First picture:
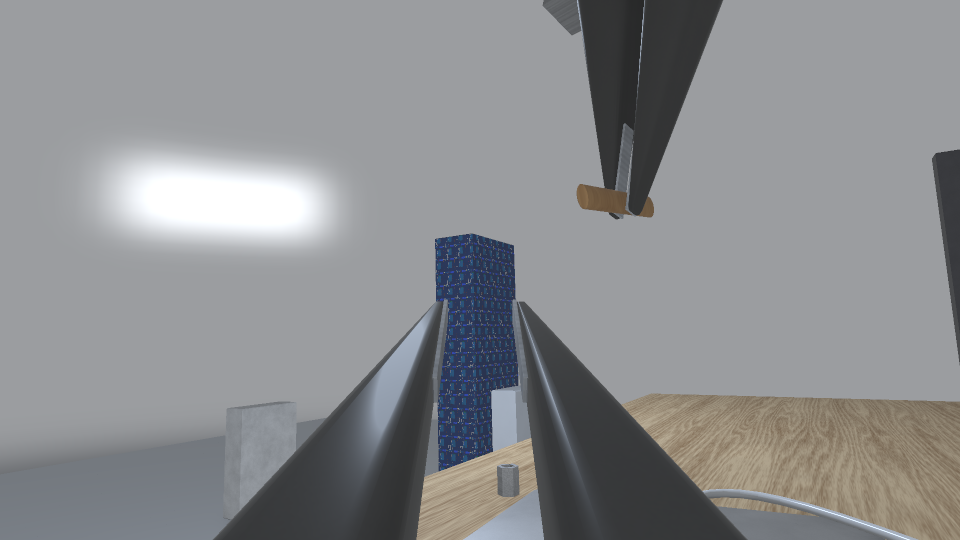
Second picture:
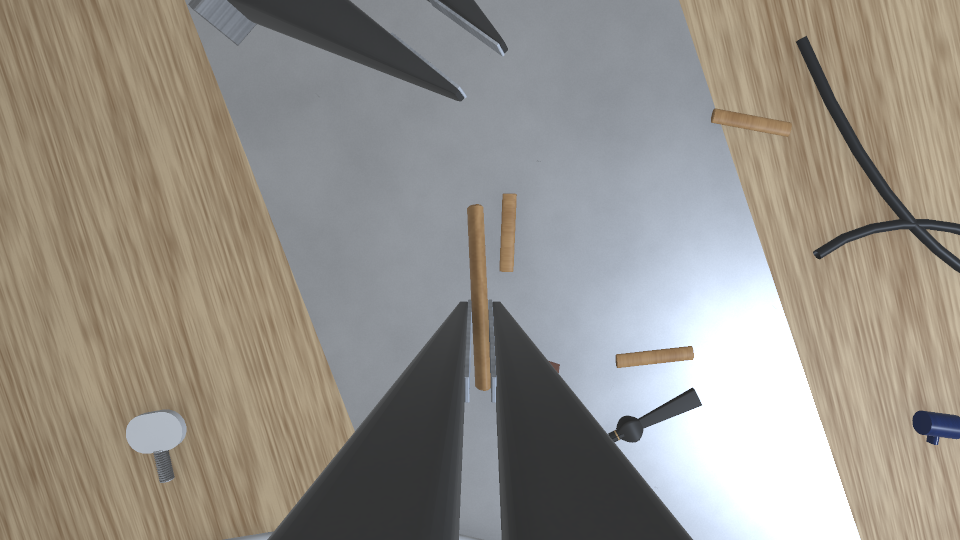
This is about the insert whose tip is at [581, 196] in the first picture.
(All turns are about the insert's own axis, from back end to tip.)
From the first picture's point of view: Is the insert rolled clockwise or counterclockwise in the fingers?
Counterclockwise
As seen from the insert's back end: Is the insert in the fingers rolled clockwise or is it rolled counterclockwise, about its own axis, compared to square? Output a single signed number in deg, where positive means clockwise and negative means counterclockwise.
6
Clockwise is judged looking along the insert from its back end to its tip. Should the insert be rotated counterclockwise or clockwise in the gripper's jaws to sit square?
Counterclockwise
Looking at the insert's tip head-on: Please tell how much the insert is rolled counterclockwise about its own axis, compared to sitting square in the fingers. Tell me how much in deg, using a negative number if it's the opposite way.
6
